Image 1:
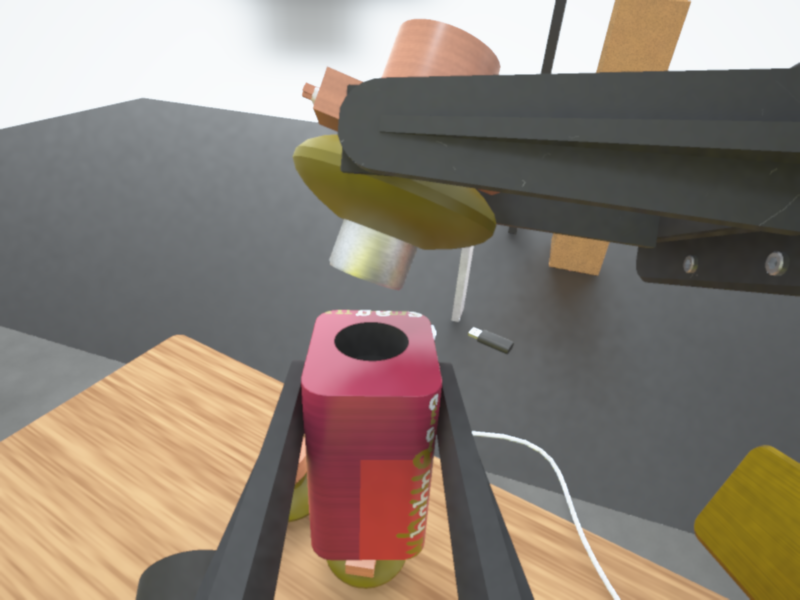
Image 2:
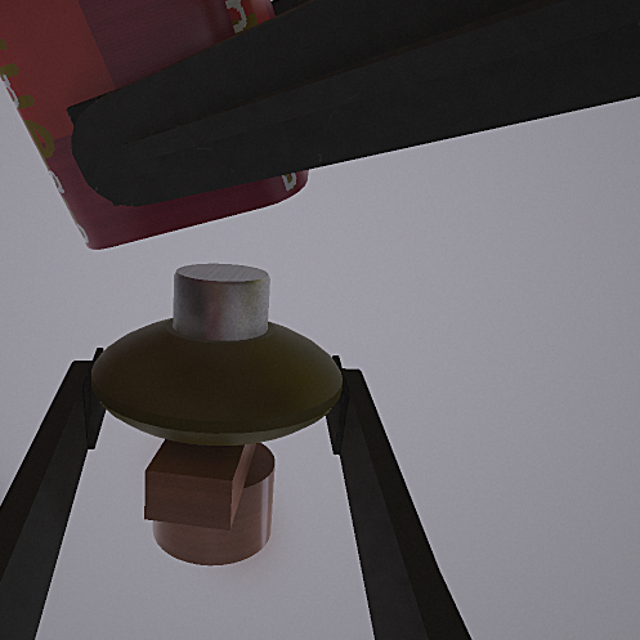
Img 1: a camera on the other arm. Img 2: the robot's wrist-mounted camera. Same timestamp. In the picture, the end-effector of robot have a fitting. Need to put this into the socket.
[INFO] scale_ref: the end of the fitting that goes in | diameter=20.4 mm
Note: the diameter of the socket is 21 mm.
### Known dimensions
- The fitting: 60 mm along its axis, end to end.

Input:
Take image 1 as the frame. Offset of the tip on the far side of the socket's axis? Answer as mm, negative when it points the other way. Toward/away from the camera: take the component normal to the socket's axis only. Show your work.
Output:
Image 1: tip at (365, 276), socket at (371, 340)
Image 2: tip at (222, 271), socket at (188, 193)
Let g be the gap along the axis, d the offset away from image 1's camera, and s the offset to the right in image 1
s ≈ -2.1 mm
In image 1 it looks 16.5 mm out along the axis: 0.85 g + 0.52 d = 16.5
In image 2 it looks 0.4 mm across the axis (right is positive): -0.93 d - 0.36 s = 0.4
Solving: g = 19.2 mm, d = 0.4 mm
So: 0.4

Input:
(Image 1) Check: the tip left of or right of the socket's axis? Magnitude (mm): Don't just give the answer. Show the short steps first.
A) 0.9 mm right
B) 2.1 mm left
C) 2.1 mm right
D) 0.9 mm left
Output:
Tip at (365, 276), socket at (371, 340)
Gap along the axis ≈ 19.2 mm
Pushed straight in, it lands at (364, 339)
Its miss has a component of 7.4 px left
Scale that way ≈ 3.57 px/mm
Offset = 7.4 / 3.57 = 2.1 mm
So: B

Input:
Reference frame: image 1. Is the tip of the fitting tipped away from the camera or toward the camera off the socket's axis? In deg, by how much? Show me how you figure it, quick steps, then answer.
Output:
If it were straight, the fitting would be seen about 66° from end-on
It's seen about 85° from end-on
Its rear end leans 85 - 66 = 19° away from the camera, so its tip points toward the camera
So: Toward, 19 degrees

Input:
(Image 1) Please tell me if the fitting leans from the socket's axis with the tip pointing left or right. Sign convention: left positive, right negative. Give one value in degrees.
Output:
19

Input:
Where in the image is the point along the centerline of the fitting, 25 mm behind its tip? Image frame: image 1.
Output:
(399, 185)

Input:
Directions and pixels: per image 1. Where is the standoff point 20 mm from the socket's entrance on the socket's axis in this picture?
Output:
(373, 274)

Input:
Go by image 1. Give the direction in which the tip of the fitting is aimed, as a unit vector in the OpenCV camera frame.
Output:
[-0.36, 0.93, 0.10]

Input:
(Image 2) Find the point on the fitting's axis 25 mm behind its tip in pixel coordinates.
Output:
(218, 383)

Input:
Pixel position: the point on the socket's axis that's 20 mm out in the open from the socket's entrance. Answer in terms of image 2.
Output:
(223, 279)

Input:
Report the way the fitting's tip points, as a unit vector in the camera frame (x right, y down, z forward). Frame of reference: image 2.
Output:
[0.05, -0.98, -0.19]

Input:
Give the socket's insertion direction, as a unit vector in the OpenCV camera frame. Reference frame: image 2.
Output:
[-0.31, -0.84, -0.44]

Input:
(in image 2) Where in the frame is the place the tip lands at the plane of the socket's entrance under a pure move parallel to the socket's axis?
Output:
(189, 190)
